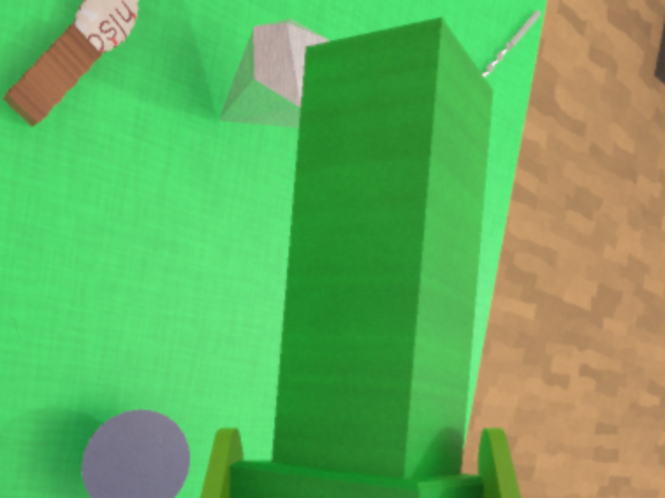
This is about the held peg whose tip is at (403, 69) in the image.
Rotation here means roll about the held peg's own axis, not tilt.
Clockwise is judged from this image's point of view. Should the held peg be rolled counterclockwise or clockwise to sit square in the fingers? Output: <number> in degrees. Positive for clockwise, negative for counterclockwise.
29
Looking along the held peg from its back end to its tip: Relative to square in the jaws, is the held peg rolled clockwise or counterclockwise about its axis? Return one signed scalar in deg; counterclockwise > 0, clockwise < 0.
29
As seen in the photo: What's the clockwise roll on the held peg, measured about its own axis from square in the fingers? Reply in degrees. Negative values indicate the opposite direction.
-29
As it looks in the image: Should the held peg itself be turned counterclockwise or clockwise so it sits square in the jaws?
clockwise
